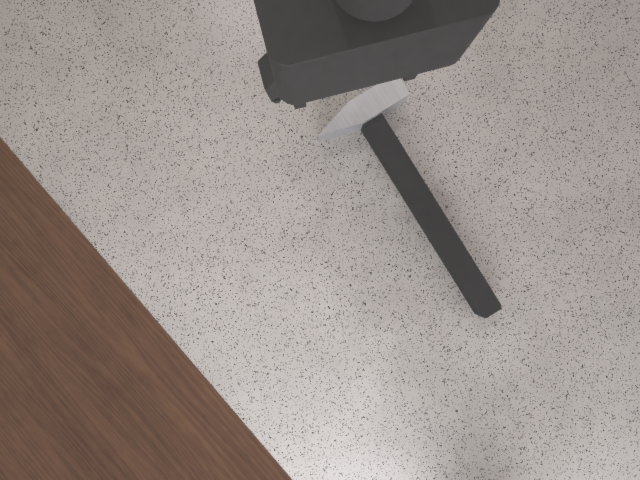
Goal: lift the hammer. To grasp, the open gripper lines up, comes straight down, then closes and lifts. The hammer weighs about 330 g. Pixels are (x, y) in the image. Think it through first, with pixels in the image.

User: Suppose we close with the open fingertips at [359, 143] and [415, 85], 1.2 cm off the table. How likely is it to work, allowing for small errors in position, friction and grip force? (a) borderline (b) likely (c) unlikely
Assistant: Way in: clear.
The fingers overlap it by 1.1 cm from their tips.
Width at the pads: 5.4 cm
Once gripped, the pads press on it about 15° from head-on.
Weight: about 330 g
Center of mass: [375, 122], 1.4 cm horizontally from the middle of where it's gripped
The pads can hold that.
Answer: b
